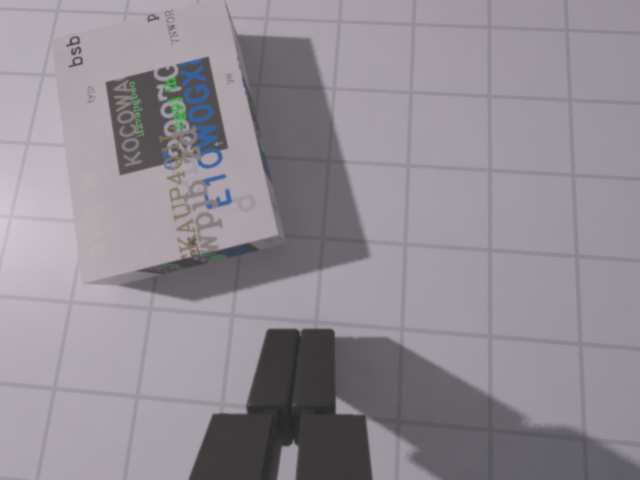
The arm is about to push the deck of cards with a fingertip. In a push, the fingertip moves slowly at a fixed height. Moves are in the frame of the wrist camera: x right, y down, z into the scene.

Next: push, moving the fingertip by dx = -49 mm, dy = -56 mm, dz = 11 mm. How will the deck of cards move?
It slides, and turns clockwise by about 15° (seen from above).
